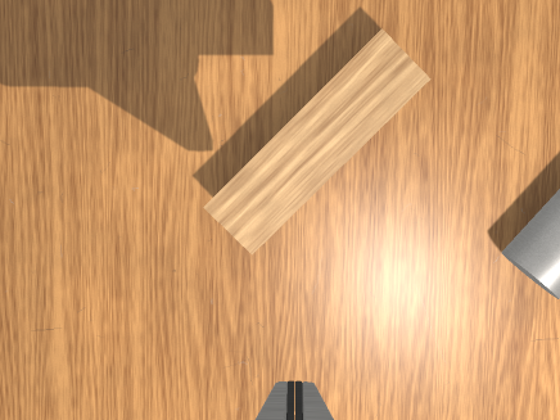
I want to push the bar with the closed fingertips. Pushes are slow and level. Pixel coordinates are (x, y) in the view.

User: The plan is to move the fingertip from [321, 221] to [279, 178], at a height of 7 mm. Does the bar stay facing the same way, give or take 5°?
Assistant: No
